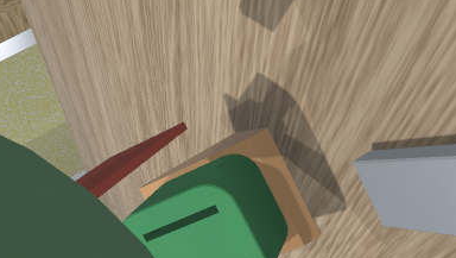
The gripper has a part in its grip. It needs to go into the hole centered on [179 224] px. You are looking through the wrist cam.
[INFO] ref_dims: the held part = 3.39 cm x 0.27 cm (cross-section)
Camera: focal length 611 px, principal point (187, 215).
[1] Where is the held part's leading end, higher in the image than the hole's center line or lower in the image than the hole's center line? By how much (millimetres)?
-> higher, 33 mm
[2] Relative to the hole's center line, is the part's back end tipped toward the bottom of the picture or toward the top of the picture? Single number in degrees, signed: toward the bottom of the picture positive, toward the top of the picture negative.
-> 1
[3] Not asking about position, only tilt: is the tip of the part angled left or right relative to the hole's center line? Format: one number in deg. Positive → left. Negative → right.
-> -1
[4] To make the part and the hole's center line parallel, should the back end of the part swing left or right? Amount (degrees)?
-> right, 1 deg
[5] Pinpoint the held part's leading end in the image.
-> (147, 143)
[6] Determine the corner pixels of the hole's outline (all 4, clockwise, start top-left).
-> (142, 234), (215, 204), (219, 212), (146, 242)
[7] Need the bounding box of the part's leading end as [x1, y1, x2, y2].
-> [110, 121, 187, 163]
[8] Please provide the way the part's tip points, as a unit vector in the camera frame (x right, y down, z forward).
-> [0.34, -0.39, 0.86]
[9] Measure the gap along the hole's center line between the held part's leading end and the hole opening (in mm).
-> 5 mm
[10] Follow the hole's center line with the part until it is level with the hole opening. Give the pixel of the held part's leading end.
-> (153, 139)
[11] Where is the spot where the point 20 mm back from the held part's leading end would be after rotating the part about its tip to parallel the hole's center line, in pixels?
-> (124, 159)
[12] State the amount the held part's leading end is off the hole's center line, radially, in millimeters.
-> 34 mm
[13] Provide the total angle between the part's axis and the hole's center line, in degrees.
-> 1 deg
